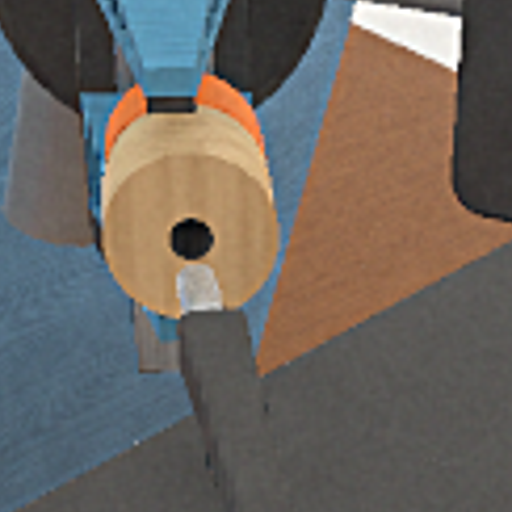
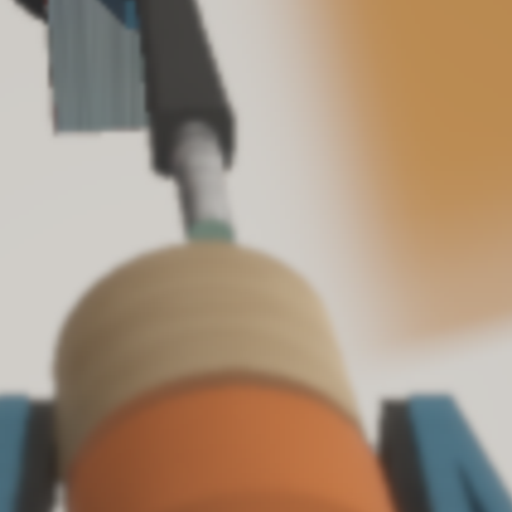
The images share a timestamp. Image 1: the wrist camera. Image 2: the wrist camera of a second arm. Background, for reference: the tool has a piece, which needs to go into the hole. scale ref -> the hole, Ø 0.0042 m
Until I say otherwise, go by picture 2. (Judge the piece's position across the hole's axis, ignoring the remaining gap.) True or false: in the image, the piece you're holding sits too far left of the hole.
False
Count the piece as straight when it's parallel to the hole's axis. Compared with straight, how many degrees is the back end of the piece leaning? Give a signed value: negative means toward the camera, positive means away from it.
-5°
